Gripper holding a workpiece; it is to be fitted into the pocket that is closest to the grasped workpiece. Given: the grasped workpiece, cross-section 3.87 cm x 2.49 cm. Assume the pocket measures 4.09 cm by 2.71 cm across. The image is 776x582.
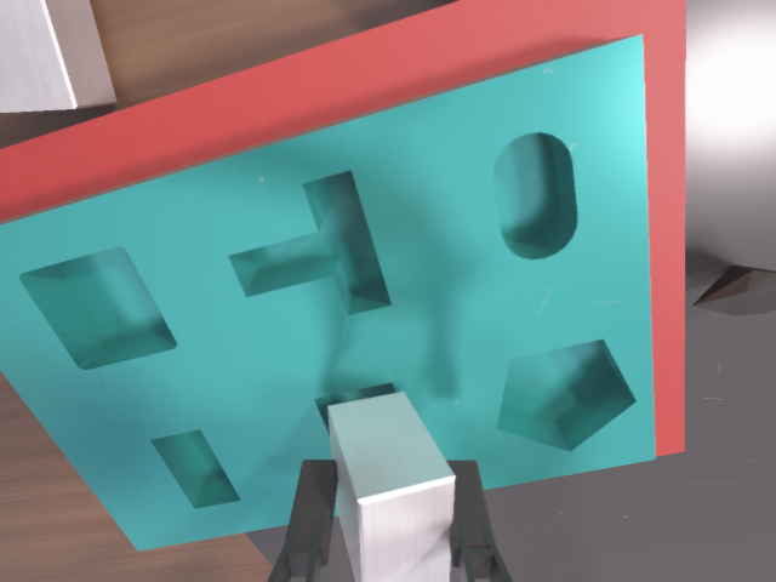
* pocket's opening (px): (369, 436)
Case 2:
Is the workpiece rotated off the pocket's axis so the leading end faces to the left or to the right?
left
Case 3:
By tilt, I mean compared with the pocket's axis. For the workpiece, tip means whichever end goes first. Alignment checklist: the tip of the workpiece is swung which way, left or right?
left
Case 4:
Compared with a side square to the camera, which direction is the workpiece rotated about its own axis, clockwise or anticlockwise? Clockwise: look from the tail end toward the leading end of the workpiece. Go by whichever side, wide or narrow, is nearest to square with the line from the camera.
clockwise
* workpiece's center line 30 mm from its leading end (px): (396, 517)
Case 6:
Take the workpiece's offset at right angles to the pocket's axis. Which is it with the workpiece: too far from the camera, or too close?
Too close to the camera, 2 mm.
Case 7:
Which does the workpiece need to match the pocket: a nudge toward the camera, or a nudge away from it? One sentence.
It needs a nudge away from the camera.
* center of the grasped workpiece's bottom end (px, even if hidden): (367, 446)
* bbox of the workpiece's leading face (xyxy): [329, 392, 401, 497]
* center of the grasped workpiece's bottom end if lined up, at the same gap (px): (369, 450)
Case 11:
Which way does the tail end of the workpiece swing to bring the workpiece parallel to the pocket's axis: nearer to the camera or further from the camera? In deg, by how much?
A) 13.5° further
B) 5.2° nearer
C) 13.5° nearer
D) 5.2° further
D
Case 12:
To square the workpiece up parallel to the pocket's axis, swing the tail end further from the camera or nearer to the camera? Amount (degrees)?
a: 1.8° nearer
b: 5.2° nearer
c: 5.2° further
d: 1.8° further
c
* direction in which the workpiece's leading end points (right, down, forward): [-0.28, -0.35, 0.89]
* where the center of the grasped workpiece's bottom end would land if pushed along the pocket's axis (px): (368, 432)
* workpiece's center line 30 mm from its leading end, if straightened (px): (363, 526)
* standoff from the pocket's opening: 6 mm
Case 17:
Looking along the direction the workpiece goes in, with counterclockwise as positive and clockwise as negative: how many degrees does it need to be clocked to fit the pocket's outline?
14.9°
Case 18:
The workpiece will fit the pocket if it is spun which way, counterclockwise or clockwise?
counterclockwise
